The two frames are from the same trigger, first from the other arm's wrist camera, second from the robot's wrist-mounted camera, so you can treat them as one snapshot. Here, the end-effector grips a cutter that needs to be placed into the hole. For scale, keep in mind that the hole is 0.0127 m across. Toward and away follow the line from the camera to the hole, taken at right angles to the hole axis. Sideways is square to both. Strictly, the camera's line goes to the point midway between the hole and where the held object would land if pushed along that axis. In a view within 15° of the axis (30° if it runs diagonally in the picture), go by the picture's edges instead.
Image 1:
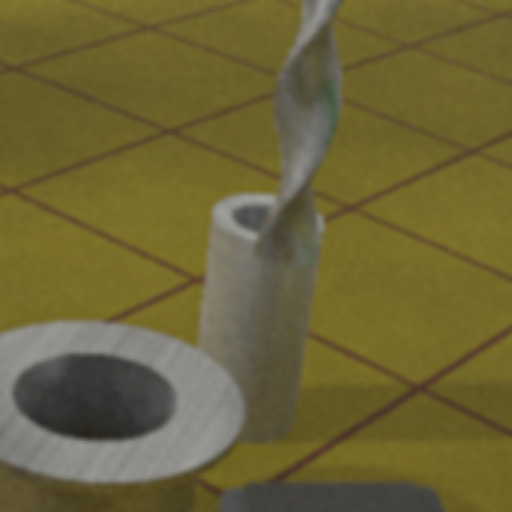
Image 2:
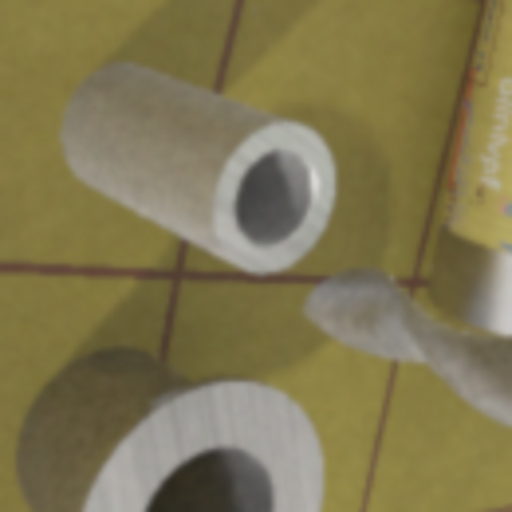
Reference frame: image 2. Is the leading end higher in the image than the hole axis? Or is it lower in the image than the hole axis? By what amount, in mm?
7.9 mm lower
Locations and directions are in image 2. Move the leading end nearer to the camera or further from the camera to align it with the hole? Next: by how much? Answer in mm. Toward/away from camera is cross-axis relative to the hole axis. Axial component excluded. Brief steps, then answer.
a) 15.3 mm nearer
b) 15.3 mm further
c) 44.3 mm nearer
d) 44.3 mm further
Image 2: leading end at (333, 292), hole at (276, 198)
Image 1: leading end at (285, 257), hole at (268, 218)
Let g be the gap along the axis, d the offset away from image 2's camera, and s the offset downward in image 2
s ≈ 7.9 mm
In image 2 it looks 12.0 mm out along the axis: 0.66 g + 0.75 d - 0.03 s = 12.0
In image 1 it looks -6.1 mm out along the axis: 0.9 g - 0.33 d - 0.27 s = -6.1
Solving: g = 1.2 mm, d = 15.3 mm
Answer: a
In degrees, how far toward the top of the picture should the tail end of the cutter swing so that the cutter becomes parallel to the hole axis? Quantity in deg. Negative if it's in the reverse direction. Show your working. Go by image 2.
Leading end at (333, 292)
20 mm back along its center line: (437, 342)
If it were straight, that would be at (437, 342)
The difference has a component of 0.0 px toward the top of the picture
At about 8.01 px/mm, that's 0.0 / 8.01 = 0.0 mm
Its tail end leans asin(0.0 / 20) = 0° that way
Answer: 0
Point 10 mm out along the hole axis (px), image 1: (275, 166)
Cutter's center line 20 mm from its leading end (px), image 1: (300, 147)
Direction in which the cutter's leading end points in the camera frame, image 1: [-0.07, 0.83, 0.55]
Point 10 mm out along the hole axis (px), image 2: (326, 220)
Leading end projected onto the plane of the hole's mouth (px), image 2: (328, 289)
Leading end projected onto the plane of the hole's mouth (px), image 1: (284, 263)
